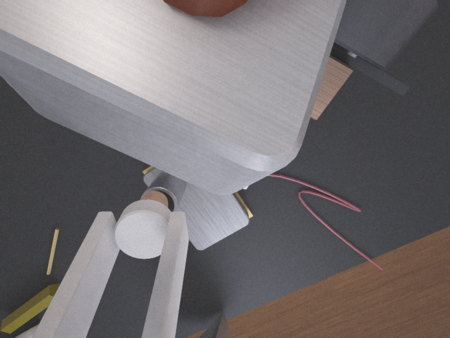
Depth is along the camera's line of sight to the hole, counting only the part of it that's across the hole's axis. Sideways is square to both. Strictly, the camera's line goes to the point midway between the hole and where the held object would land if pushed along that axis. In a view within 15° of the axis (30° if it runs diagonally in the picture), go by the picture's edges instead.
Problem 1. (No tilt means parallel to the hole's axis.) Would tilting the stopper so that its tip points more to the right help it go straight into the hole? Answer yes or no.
yes

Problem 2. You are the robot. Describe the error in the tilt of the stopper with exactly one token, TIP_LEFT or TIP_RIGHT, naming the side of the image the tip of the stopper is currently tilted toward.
TIP_LEFT

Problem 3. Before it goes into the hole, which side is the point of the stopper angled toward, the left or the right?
It's angled toward the left.

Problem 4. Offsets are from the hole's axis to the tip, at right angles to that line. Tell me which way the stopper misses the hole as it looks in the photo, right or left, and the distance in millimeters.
Left, 3.0 millimeters

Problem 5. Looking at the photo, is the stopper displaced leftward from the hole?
Yes

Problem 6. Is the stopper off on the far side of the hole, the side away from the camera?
No

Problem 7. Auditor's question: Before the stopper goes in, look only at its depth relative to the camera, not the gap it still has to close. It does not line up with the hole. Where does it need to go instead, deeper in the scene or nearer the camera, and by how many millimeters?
Deeper in the scene, 5.1 mm

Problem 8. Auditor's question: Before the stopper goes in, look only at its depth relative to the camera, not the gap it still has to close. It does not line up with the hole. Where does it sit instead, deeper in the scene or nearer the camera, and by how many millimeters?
Nearer the camera, 5.1 mm
